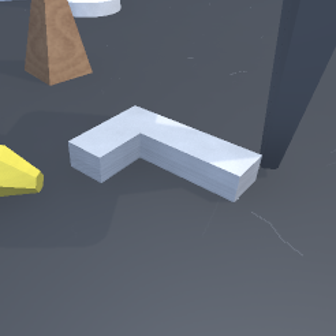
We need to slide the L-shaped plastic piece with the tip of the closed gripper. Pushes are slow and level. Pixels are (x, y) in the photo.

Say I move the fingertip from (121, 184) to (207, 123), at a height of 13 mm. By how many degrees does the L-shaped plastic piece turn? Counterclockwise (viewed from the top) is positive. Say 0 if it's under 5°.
39
